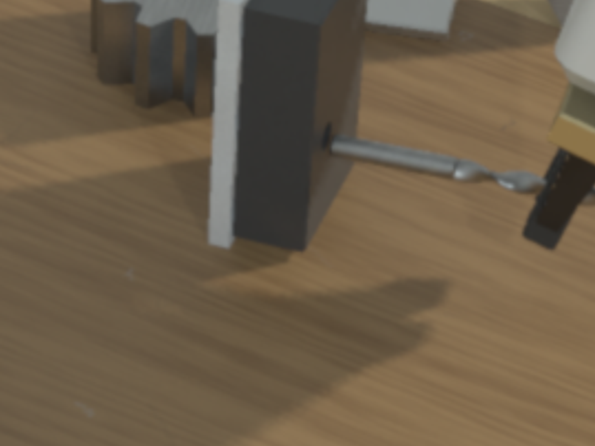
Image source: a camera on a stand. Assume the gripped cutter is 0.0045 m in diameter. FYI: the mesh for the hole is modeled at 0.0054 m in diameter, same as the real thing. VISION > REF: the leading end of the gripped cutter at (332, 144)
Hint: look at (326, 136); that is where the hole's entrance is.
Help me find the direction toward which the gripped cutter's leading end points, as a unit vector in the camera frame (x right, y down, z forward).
[-0.98, -0.19, 0.05]
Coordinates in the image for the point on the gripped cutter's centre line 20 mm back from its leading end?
(434, 165)
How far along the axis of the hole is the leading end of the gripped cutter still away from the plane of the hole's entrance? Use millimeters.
1.3 mm
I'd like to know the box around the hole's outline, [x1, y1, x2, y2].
[322, 122, 330, 150]
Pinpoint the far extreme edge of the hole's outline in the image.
(329, 137)
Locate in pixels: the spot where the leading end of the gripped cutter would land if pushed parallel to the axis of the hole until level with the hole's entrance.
(326, 143)
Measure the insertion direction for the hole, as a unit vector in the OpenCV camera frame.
[-0.97, -0.22, 0.08]
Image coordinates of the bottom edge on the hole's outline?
(323, 150)
